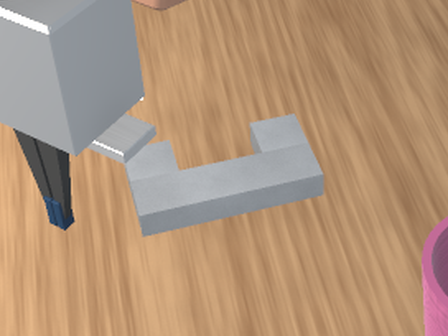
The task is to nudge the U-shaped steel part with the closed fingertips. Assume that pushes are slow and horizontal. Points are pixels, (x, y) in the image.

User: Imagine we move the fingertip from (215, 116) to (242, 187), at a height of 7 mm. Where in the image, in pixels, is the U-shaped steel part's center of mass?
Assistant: (223, 177)

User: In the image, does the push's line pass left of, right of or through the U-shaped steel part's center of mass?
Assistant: Right of it

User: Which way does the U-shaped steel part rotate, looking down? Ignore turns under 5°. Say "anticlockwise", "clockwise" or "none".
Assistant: clockwise
